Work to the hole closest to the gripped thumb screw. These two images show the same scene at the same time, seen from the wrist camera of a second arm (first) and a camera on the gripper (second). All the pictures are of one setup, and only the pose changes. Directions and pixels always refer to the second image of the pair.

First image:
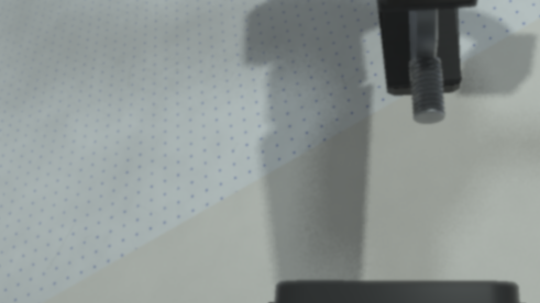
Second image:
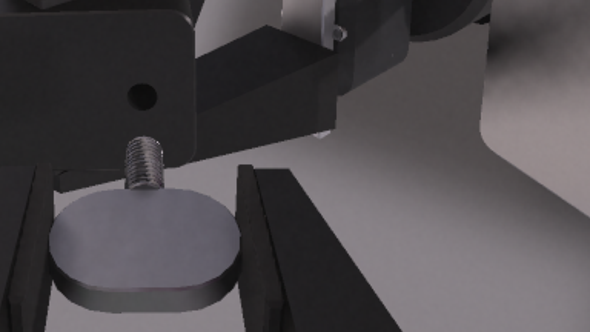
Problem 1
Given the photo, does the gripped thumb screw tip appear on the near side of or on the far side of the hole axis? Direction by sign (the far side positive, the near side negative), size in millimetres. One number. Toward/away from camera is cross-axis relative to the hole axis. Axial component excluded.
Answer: -6.6

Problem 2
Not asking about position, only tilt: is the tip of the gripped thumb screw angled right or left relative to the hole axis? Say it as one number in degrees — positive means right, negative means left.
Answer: 0
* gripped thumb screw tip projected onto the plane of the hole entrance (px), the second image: (143, 67)

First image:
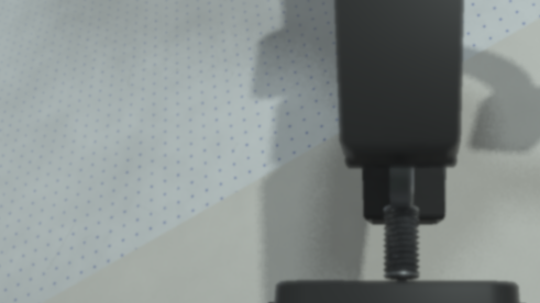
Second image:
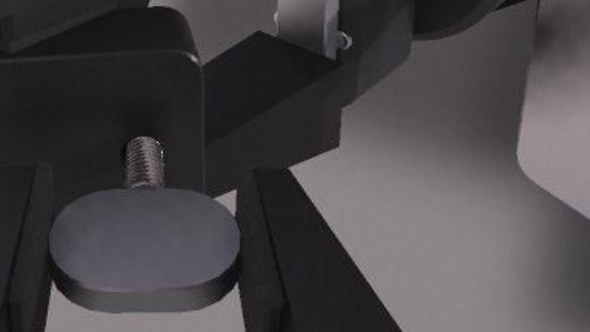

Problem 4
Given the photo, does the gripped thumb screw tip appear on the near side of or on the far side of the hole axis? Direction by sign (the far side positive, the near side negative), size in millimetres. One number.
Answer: -1.6

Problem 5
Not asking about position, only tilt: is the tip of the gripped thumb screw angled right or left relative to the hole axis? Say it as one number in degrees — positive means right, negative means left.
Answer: +5
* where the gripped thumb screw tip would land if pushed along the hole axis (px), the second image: (143, 146)
